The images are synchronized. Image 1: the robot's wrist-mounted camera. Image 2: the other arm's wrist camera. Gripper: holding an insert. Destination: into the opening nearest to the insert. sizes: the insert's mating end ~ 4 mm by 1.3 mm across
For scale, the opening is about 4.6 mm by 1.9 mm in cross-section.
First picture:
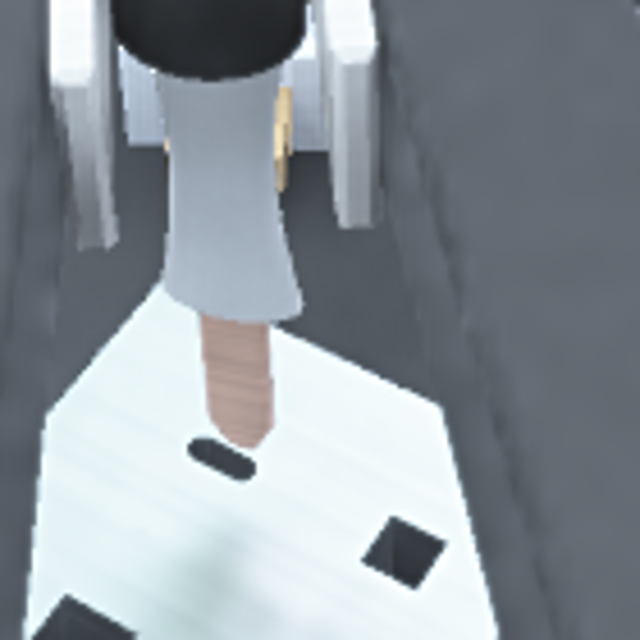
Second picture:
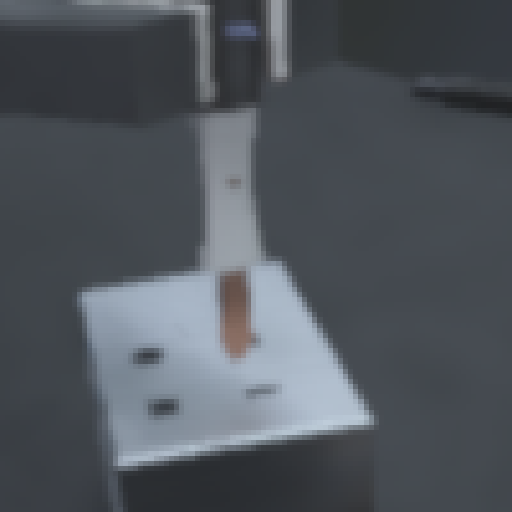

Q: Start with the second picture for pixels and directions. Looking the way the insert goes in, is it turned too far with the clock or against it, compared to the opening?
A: Against it
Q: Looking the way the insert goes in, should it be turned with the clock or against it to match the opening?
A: With it
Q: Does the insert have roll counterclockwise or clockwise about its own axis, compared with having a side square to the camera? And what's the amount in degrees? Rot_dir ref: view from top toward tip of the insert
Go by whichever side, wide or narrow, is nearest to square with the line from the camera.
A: Can't tell exactly from this view: somewhere between 21° clockwise and 51° counterclockwise. I'd look again from closer, or from another side.
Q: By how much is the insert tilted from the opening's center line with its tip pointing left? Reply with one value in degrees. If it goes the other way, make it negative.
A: 0
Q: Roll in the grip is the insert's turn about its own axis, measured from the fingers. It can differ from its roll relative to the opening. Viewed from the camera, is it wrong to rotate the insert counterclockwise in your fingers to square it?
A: No
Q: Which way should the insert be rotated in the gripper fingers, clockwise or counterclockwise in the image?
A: Counterclockwise
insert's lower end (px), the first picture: (243, 443)
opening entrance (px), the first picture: (221, 458)
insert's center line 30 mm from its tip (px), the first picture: (213, 62)
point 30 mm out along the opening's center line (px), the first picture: (190, 93)
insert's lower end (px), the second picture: (238, 358)
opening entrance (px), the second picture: (262, 390)
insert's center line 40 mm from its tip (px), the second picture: (220, 41)
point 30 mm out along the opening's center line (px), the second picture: (251, 163)
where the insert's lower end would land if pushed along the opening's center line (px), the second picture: (240, 389)
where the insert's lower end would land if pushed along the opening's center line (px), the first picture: (247, 492)
